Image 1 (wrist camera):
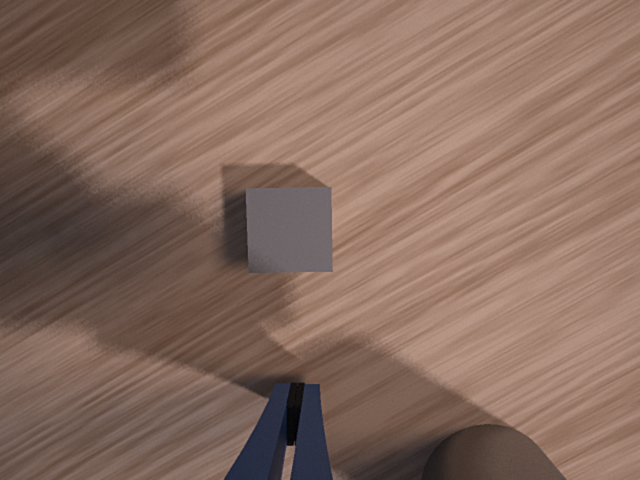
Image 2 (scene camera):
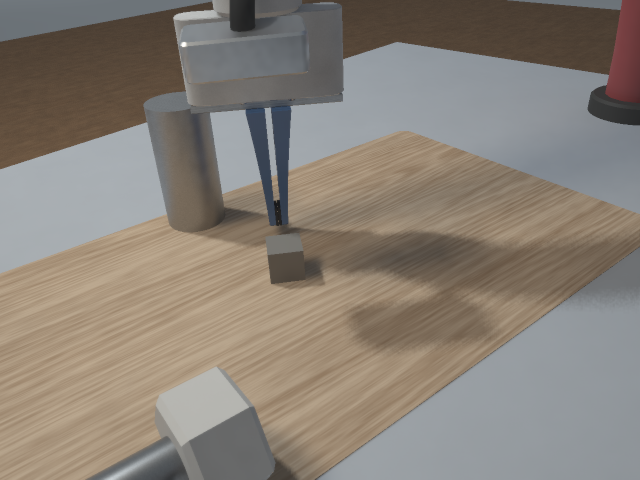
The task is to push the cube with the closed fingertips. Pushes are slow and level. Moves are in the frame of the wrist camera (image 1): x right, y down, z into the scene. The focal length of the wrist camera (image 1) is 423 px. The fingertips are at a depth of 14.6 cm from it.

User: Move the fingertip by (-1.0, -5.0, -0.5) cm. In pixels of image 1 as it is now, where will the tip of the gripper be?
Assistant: (267, 255)

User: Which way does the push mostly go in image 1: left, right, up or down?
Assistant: up

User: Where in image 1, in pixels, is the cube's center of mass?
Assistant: (293, 227)

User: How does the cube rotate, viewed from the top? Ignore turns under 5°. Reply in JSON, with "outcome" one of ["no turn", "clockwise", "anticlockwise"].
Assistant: {"outcome": "clockwise"}
